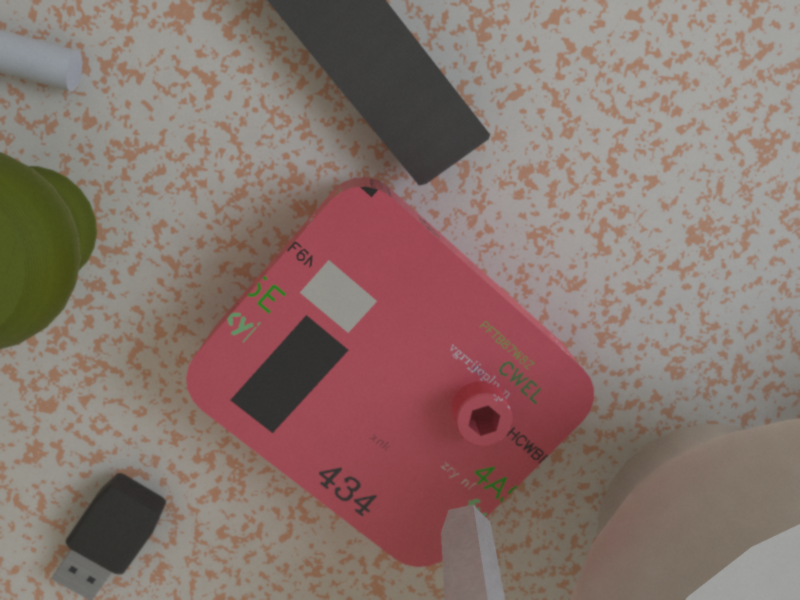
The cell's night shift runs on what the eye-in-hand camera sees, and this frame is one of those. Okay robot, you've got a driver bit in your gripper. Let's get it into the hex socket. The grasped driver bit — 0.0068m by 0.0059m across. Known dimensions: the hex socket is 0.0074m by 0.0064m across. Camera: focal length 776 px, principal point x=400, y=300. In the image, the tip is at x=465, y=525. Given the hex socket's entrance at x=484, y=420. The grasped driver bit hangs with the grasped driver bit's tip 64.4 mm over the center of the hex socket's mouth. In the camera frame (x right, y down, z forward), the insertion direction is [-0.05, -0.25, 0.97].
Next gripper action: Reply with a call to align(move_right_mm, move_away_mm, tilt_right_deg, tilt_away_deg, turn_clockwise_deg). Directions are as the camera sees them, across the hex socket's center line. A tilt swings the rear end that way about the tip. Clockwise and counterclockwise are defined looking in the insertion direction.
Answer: align(8.3, 15.7, 3, 5, -5)

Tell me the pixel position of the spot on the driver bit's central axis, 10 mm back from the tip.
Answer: x=470, y=563

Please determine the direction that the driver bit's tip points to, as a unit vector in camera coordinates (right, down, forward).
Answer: [0.03, -0.17, 0.98]

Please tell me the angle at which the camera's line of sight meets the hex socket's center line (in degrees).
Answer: 25

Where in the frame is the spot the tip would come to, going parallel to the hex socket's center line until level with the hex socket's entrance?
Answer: x=427, y=367

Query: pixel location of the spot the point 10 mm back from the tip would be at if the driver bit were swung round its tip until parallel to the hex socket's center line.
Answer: x=475, y=569

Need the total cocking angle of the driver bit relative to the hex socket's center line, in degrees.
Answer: 6
